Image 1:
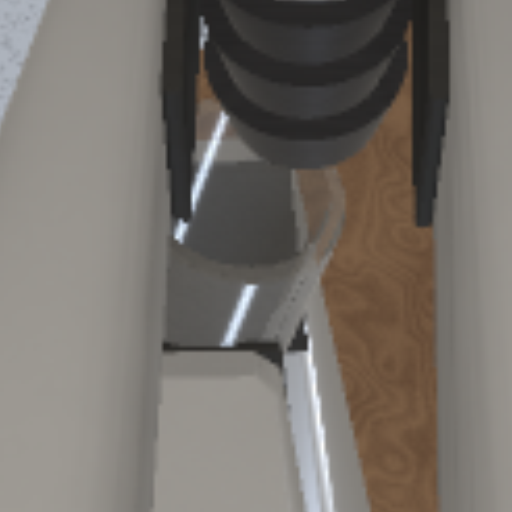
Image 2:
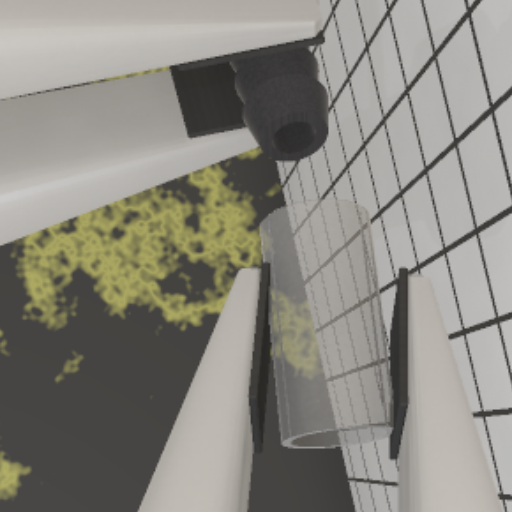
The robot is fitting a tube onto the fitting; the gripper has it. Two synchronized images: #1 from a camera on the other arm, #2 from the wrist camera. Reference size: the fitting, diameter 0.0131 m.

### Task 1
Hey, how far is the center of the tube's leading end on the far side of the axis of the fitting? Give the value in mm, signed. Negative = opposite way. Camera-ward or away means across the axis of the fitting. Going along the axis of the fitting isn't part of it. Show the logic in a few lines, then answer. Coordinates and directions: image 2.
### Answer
Image 2: leading end at [314, 221], fitting at [294, 137]
Image 1: leading end at [238, 187], fitting at [304, 103]
Let g be the gap along the axis, d the offset away from image 2's camera, and s the offset to the right in image 2
s ≈ -0.4 mm
In image 2 it looks 12.1 mm out along the axis: 0.76 g + 0.65 d = 12.1
In image 1 it looks -4.6 mm across the axis (right is positive): -0.98 d + 0.18 s = -4.6
Solving: g = 12.0 mm, d = 4.6 mm
=> 4.6
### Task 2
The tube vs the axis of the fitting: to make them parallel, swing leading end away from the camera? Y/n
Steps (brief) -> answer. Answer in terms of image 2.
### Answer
If it were straight, the tube would be seen about 55° from end-on
It's seen about 67° from end-on
Its back end leans 67 - 55 = 12° away from the camera, so its leading end points towards the camera
=> Yes
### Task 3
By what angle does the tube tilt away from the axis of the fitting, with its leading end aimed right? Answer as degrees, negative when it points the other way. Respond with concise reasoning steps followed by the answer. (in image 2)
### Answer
Leading end at [314, 221]
30 mm back along its center line: [338, 424]
If it were straight, that would be at [366, 405]
The difference has a component of 33.4 px left
At about 7.5 px/mm, that's 33.4 / 7.5 = 4.5 mm
Its back end leans asin(4.5 / 30) = 9° that way, so its leading end points right
=> 9
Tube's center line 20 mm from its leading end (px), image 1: [181, 334]
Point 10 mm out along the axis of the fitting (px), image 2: [309, 191]
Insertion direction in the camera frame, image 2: [-0.21, -0.87, 0.45]
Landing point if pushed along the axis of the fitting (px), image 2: [296, 158]
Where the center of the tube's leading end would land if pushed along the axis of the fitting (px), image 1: [236, 97]
